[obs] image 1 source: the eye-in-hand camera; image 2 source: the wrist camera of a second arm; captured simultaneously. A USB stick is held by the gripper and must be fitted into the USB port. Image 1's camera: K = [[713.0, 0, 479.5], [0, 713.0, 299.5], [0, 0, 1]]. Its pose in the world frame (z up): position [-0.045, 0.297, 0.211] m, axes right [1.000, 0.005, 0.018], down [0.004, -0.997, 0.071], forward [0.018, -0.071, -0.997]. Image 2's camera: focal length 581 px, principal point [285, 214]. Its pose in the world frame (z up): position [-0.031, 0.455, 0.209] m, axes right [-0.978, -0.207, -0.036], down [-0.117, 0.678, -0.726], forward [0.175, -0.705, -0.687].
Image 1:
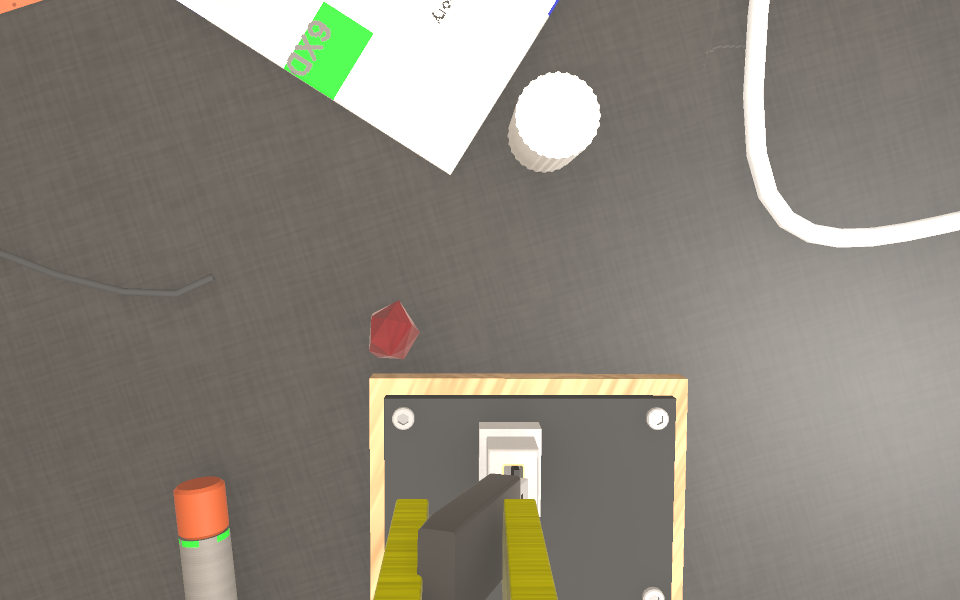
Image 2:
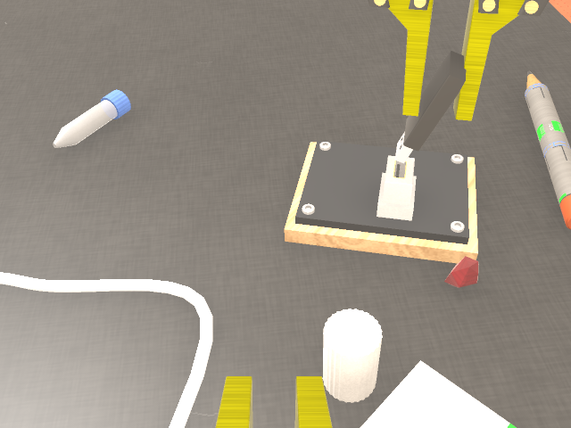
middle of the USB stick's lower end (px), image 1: [519, 502]
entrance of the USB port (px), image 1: [513, 489]
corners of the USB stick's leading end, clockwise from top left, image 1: [510, 476], [528, 478], [527, 528], [509, 526]
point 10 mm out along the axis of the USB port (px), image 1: [515, 503]
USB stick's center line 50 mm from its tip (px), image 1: [439, 576]
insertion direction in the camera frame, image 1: [-0.02, -0.07, 1.00]
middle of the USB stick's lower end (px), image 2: [400, 153]
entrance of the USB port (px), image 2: [400, 169]
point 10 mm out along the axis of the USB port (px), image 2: [402, 152]
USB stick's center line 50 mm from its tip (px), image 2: [455, 69]
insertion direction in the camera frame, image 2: [0.04, 0.73, 0.69]
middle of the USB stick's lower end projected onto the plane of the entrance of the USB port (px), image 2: [398, 169]
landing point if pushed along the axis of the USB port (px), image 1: [516, 489]

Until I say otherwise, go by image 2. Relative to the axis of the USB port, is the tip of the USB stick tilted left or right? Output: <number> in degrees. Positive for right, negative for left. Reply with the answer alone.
-20

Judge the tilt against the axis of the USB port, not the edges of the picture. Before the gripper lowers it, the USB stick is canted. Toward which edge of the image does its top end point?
Right

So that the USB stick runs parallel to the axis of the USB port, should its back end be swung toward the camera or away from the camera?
away

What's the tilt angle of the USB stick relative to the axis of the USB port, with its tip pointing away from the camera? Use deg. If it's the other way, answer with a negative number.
+4

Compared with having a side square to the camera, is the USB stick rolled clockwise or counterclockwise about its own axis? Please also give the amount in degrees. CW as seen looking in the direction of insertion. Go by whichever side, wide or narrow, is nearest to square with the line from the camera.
counterclockwise, 17°

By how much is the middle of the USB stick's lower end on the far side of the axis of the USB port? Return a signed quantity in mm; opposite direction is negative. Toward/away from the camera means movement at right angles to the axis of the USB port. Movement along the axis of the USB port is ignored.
0
